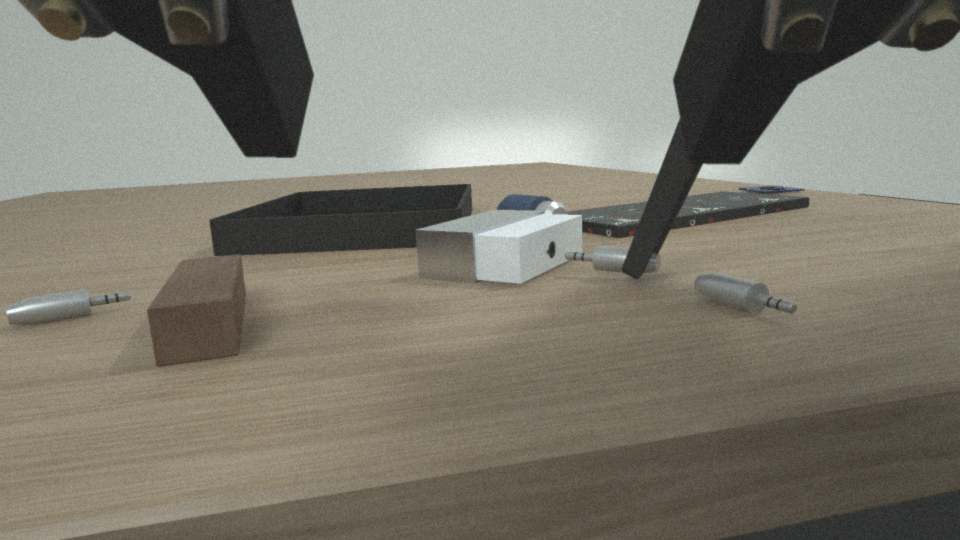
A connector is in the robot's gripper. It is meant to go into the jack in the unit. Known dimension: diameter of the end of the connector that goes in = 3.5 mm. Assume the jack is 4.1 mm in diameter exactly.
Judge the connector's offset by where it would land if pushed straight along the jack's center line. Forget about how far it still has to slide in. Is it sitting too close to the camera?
Yes
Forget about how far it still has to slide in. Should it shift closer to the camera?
No
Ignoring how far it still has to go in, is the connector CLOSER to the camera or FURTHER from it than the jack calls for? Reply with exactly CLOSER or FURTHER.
CLOSER
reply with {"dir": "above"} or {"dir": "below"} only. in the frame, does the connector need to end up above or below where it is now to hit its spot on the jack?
{"dir": "above"}
